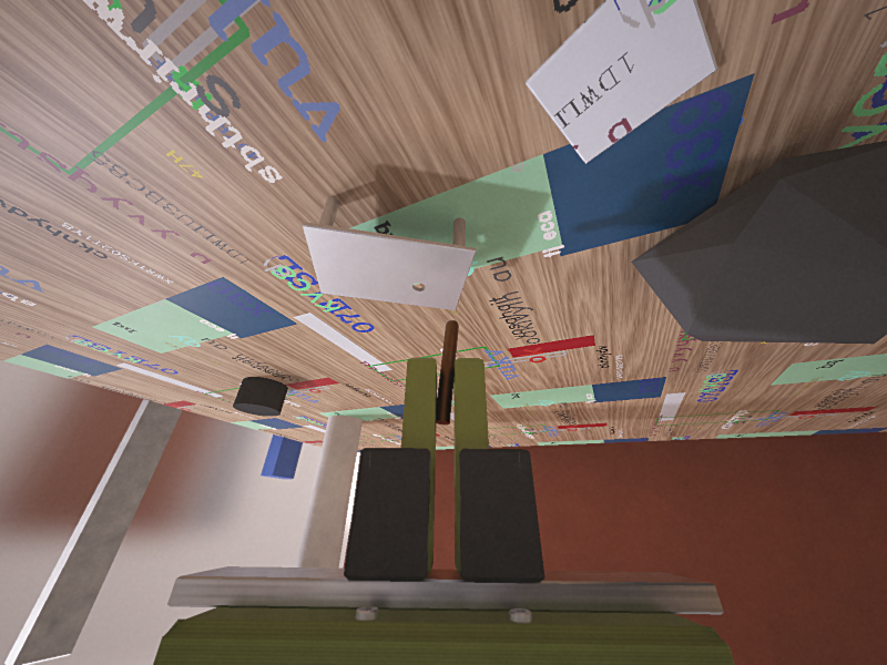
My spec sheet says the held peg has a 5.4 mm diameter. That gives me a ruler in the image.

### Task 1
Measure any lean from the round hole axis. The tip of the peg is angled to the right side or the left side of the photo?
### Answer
It is angled to the right side.
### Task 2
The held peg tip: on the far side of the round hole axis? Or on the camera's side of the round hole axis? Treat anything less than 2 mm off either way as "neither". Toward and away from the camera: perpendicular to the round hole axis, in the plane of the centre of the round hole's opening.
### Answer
neither
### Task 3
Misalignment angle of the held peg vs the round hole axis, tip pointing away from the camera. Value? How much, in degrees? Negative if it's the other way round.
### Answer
-1
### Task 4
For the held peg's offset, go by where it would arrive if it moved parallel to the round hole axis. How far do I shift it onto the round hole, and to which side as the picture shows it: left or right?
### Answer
15.0 mm to the left
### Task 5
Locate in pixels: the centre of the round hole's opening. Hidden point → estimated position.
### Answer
(419, 287)
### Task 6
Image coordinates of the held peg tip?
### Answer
(452, 320)
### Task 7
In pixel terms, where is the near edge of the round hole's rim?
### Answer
(419, 283)
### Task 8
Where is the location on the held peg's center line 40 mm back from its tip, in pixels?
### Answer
(442, 419)
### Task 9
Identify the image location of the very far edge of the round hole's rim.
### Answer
(419, 291)
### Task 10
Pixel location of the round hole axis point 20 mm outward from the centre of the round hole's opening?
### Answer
(414, 327)
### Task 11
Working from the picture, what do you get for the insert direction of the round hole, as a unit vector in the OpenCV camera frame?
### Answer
[0.05, -0.87, 0.50]
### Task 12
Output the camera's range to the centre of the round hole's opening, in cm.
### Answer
14.0 cm
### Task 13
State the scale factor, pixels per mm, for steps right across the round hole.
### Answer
2.3
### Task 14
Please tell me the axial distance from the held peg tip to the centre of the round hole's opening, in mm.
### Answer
15.3 mm
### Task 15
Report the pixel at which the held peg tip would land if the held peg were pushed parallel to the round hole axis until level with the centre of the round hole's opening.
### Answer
(453, 290)
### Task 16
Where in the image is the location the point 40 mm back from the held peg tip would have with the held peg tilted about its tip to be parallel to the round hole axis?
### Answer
(448, 419)
